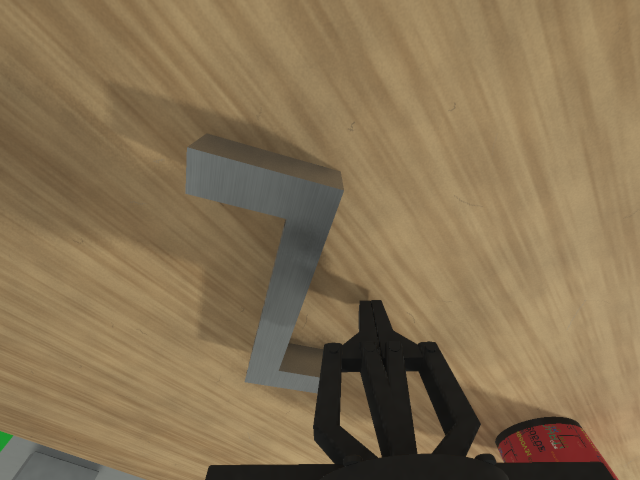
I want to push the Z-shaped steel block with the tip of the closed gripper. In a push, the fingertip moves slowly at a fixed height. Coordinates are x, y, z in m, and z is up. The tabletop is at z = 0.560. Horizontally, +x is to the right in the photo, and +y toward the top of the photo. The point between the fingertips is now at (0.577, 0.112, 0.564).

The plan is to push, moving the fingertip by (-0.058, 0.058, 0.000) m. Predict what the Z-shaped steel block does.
It slides, and turns counterclockwise by about 25° (seen from above).

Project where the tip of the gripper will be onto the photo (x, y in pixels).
(241, 207)

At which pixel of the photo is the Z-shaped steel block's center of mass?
(283, 295)

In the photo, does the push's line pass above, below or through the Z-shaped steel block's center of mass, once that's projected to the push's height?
Above it
